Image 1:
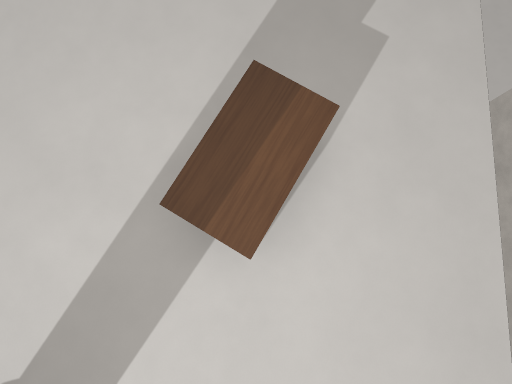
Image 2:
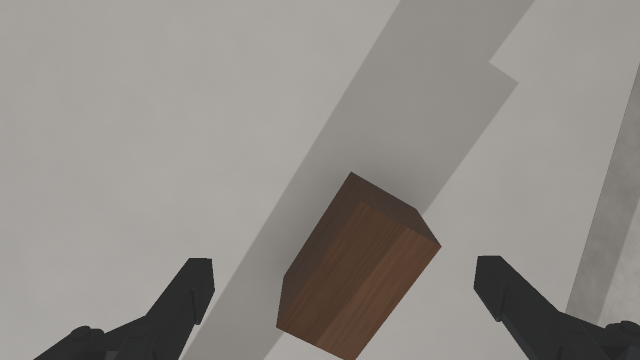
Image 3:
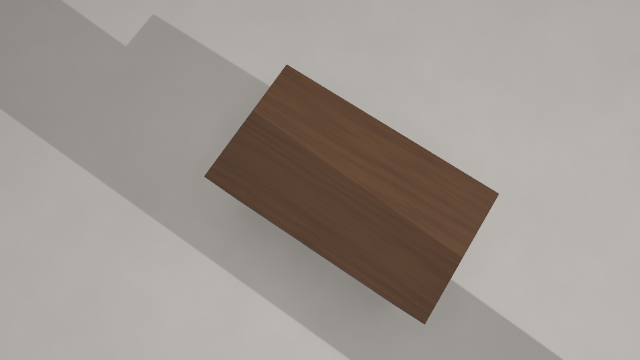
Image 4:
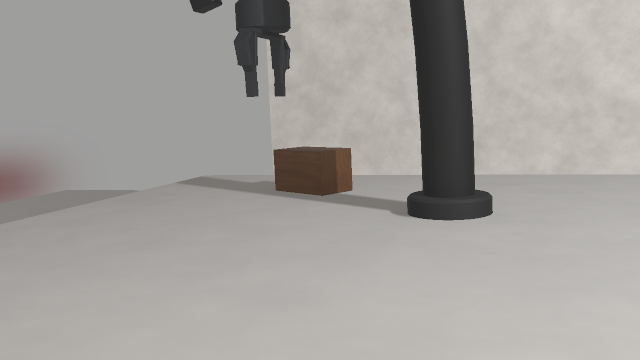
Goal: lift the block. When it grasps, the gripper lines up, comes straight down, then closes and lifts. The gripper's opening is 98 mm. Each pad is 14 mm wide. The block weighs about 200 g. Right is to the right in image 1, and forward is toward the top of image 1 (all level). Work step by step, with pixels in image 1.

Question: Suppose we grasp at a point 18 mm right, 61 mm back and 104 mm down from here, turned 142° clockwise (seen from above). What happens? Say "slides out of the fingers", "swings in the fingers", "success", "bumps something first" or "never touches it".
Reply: Open fingertips: [198, 219] and [316, 128]
Their height above the table: 31 mm
Way in: a finger hits the block at [194, 225].
Answer: bumps something first
